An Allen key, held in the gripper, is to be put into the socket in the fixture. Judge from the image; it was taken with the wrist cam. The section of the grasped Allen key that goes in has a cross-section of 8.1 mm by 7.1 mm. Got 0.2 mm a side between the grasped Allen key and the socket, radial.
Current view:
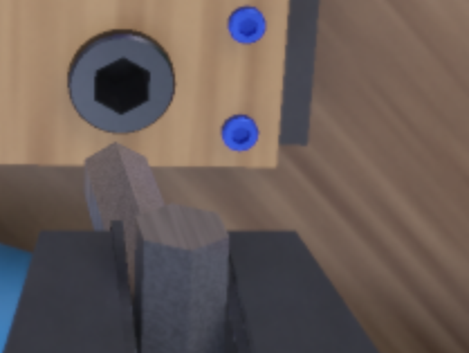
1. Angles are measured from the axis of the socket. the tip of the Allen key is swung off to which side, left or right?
left
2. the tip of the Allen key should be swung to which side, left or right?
right
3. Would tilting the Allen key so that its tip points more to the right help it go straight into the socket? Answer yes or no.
yes
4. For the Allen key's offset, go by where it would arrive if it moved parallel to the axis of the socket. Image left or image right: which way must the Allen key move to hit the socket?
Image right
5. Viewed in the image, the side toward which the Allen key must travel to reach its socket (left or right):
Right
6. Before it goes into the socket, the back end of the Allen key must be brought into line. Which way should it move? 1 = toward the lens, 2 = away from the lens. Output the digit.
2
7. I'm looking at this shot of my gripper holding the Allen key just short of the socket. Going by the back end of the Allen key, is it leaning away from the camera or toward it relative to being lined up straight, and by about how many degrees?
Toward the camera, 2°
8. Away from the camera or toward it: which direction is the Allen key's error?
Toward the camera.
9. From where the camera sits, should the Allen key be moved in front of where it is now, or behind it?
behind
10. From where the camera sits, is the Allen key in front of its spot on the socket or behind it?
in front
